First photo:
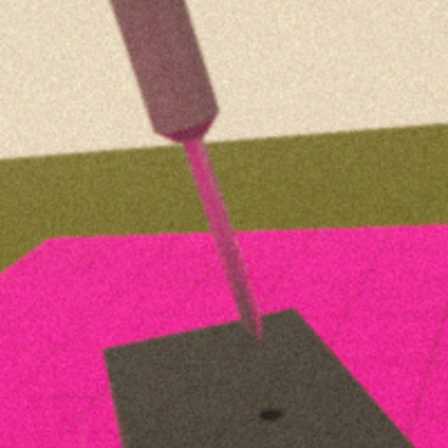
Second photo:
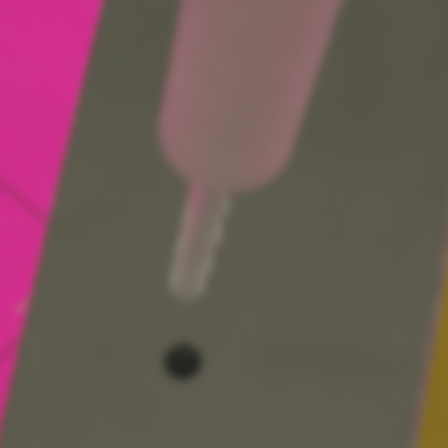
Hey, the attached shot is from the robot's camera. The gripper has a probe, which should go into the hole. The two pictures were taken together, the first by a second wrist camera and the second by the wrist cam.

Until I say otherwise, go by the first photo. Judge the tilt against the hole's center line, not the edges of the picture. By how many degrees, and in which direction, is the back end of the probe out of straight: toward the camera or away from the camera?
2°, toward the camera
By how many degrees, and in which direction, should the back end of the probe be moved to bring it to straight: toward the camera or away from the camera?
2°, away from the camera
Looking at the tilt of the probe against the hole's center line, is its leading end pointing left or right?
right
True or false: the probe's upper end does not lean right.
true
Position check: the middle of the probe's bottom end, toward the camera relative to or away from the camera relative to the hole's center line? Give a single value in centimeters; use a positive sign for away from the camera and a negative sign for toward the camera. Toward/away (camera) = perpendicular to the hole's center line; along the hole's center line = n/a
-0.09
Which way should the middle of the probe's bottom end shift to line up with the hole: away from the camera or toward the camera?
away
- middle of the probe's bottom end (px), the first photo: x=259, y=345
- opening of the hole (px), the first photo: x=271, y=414
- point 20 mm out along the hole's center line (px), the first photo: x=241, y=223
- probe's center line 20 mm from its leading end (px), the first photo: x=196, y=152
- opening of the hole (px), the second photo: x=182, y=361
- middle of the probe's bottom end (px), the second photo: x=182, y=300
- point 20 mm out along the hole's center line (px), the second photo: x=160, y=226
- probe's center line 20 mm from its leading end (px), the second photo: x=219, y=158
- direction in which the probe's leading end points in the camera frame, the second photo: [-0.13, 0.21, 0.97]
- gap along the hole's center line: 0.79 cm
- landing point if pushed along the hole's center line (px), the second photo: x=190, y=349
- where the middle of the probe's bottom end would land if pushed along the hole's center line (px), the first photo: x=271, y=419
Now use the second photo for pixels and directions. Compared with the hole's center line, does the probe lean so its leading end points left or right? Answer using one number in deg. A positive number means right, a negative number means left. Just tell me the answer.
-8
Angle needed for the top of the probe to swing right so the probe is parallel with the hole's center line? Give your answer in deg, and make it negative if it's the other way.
-8
